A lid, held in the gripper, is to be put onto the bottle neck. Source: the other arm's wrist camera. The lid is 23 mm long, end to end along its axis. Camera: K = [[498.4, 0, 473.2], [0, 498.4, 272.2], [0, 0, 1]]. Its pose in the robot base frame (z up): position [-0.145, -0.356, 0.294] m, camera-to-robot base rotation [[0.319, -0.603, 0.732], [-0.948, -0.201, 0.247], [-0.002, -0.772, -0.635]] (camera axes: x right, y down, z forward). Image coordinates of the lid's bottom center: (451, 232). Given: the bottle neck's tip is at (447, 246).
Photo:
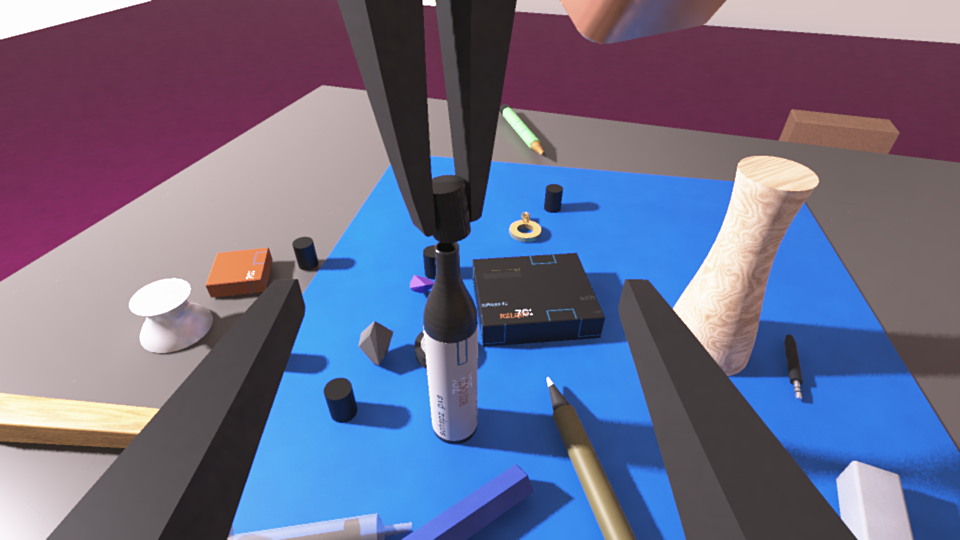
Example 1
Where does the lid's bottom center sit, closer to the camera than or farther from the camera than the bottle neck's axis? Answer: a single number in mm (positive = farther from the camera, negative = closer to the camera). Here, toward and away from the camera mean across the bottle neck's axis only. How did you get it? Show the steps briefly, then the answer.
Bottom at (451, 232), bottle neck at (447, 246)
Gap along the axis ≈ 6.9 mm
Pushed straight on, it lands at (452, 245)
Its miss has a component of 0.8 px farther from the camera
Scale that way ≈ 1.37 px/mm
Offset = 0.8 / 1.37 = 0.6 mm
=> 0.6
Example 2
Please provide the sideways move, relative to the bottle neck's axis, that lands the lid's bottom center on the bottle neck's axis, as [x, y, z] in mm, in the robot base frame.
[-1.4, 1.9, 0.0]
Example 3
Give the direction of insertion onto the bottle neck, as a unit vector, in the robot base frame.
[0.00, 0.00, -1.00]
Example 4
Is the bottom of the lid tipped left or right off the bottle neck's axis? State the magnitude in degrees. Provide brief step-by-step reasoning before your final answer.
Bottom at (451, 232)
20 mm back along its center line: (444, 190)
If it were straight, that would be at (450, 191)
The difference has a component of 5.5 px left
At about 2.5 px/mm, that's 5.5 / 2.5 = 2.2 mm
Its tail end leans asin(2.2 / 20) = 6° that way, so its bottom points right
=> Right, 6°
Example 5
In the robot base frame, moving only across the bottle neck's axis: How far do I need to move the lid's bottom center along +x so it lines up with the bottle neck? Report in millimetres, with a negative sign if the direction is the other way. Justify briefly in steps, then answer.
Move right ≈ -2.3 mm, along [0.38, -0.93, 0.00]
Move farther from the camera ≈ -0.6 mm, along [0.93, 0.38, 0.00]
x: -2.3 × 0.38 + -0.6 × 0.93 = -1.4 mm
=> -1.4
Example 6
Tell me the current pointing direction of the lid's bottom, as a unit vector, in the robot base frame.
[-0.01, -0.12, -0.99]
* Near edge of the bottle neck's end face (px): (447, 253)
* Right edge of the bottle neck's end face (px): (459, 245)
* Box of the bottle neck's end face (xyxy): [434, 239, 459, 253]
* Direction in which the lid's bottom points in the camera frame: [0.11, 0.79, 0.60]
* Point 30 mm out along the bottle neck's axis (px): (444, 185)
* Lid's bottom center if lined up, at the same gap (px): (446, 233)
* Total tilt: 7°
